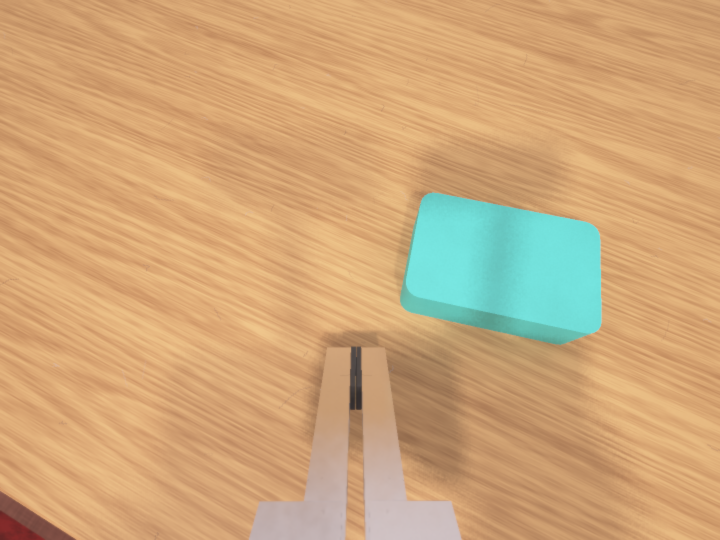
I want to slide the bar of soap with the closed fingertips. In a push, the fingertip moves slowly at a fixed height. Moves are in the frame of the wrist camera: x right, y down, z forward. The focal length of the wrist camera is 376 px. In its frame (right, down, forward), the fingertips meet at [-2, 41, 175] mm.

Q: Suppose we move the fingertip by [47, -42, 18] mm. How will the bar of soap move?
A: It slides, and turns clockwise by about 20° (seen from above).

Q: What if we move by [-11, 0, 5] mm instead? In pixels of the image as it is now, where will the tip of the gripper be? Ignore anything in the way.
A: [333, 354]

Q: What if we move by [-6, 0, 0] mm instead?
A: [342, 357]
